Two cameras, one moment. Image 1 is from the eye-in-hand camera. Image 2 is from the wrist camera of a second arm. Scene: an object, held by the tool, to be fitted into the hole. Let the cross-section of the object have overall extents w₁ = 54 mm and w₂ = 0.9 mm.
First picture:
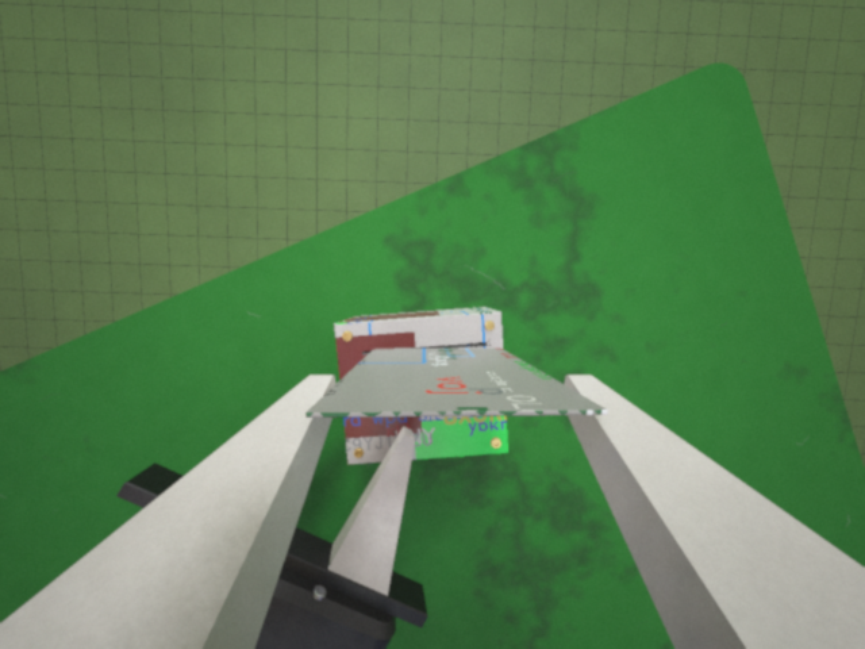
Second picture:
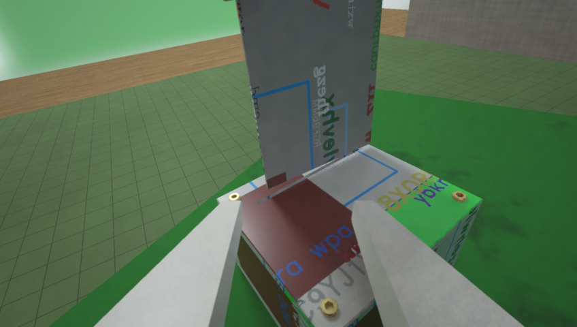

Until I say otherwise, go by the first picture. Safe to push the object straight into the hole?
No. Swing the object's tail end 2° down in the image, pivoting on its leading end. Turn it 4° counterclockwise, as seen from its tail end. Move the object 6 mm left. Then push it straight in.
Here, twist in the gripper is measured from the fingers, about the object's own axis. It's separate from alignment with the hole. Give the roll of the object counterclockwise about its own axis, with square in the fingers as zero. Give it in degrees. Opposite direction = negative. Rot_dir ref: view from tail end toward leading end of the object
0
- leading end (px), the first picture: (437, 349)
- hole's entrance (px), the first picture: (424, 348)
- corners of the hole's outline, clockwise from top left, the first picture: (363, 351), (485, 342), (485, 345), (364, 354)
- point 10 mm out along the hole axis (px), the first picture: (424, 352)
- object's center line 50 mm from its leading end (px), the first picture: (445, 372)
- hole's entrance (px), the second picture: (312, 173)
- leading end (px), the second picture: (323, 164)
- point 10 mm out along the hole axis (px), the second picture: (312, 153)
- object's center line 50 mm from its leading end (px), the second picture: (320, 36)
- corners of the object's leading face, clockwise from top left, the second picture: (270, 187), (366, 144), (368, 144), (271, 188)
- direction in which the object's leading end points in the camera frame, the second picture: [0.10, 0.84, 0.54]
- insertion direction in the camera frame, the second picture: [0.09, 0.82, 0.57]
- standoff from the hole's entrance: 2 mm
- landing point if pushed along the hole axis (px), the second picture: (323, 168)
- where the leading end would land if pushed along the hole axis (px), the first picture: (437, 348)
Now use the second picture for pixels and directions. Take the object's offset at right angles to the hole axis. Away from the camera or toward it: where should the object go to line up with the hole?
Toward it
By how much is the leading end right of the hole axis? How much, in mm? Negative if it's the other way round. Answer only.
4
